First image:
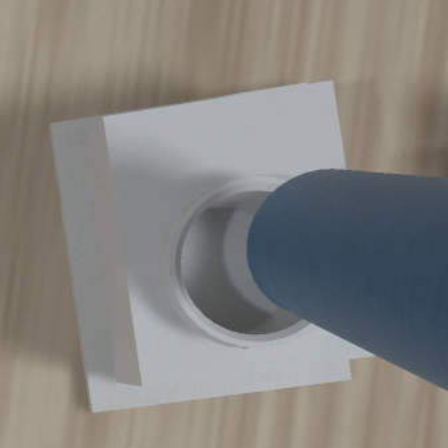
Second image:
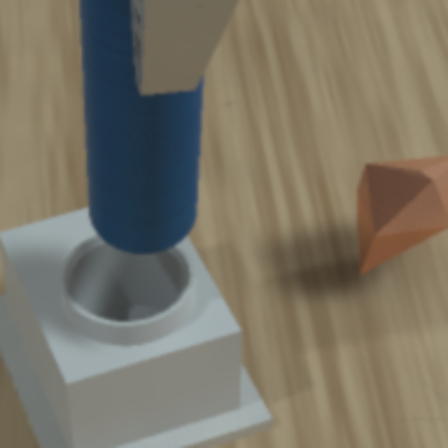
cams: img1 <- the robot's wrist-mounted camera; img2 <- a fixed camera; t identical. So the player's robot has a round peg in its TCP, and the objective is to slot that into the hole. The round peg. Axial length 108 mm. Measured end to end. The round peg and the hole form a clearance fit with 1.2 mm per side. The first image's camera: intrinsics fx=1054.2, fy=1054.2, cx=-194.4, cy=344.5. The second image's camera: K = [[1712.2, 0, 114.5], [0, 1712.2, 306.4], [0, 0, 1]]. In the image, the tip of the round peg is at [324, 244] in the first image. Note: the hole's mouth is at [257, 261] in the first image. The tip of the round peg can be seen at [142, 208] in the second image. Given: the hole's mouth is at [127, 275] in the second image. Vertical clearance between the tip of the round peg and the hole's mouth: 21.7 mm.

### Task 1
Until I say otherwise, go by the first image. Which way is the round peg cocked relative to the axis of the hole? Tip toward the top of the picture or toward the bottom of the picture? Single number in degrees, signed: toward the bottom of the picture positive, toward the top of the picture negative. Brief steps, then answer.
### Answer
Tip at [324, 244]
30 mm back along its center line: [392, 263]
If it were straight, that would be at [395, 224]
The difference has a component of 36.7 px toward the bottom of the picture
At about 6.37 px/mm, that's 36.7 / 6.37 = 5.8 mm
Its rear end leans asin(5.8 / 30) = 11° that way, so its tip points toward the top of the picture
Answer: -11
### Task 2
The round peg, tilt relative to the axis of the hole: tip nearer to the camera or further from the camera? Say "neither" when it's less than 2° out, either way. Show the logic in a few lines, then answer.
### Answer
Tip at [324, 244]
30 mm back along its center line: [392, 263]
If it were straight, that would be at [395, 224]
The difference has a component of 12.6 px nearer to the camera
At about 6.7 px/mm, that's 12.6 / 6.7 = 1.9 mm
Its rear end leans asin(1.9 / 30) = 4° that way, so its tip points further from the camera
Answer: Further
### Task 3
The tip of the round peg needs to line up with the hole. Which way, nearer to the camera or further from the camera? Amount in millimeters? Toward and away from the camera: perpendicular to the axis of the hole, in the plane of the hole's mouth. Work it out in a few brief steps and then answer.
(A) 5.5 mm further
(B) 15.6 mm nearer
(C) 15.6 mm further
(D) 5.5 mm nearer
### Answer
The first image: tip at [324, 244], hole at [257, 261]
The second image: tip at [142, 208], hole at [127, 275]
Let g be the gap along the axis, d the offset away from the first image's camera, and s the offset downward in the first image
s ≈ 0.2 mm
In the first image it looks 11.7 mm out along the axis: 0.3 g + 0.95 d = 11.7
In the second image it looks 16.7 mm out along the axis: 0.7 g + 0.31 d - 0.65 s = 16.7
Solving: g = 21.6 mm, d = 5.5 mm
Answer: D
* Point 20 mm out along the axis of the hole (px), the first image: [290, 252]
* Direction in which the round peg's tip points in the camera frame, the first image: [0.12, -0.19, 0.97]
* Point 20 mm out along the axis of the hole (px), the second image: [123, 221]
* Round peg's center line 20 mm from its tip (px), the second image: [143, 161]
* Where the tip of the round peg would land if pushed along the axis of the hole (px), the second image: [145, 268]
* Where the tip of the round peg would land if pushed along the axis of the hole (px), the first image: [284, 255]
